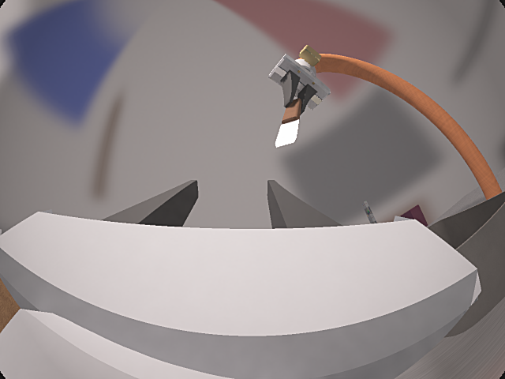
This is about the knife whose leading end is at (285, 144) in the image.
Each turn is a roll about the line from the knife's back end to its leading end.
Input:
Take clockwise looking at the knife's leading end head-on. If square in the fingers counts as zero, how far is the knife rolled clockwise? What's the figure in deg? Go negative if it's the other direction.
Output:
29

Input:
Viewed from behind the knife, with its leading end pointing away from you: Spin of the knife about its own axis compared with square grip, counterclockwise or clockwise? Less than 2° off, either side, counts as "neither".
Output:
counterclockwise

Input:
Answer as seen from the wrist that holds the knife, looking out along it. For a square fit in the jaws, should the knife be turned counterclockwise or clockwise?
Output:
clockwise
